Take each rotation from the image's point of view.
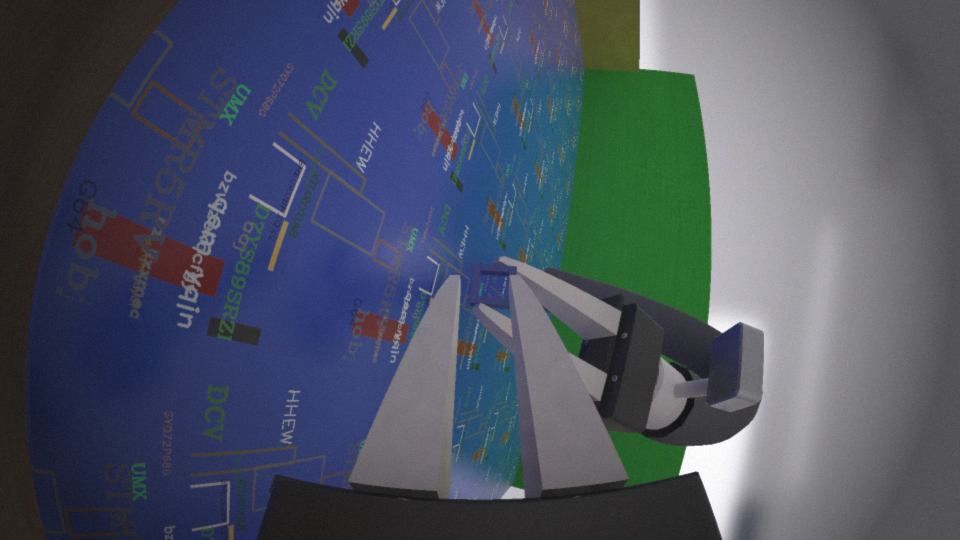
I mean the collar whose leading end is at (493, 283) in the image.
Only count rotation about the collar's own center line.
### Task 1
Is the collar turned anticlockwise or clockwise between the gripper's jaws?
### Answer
anticlockwise
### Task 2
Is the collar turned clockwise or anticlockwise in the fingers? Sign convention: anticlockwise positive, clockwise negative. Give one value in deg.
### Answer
15.3
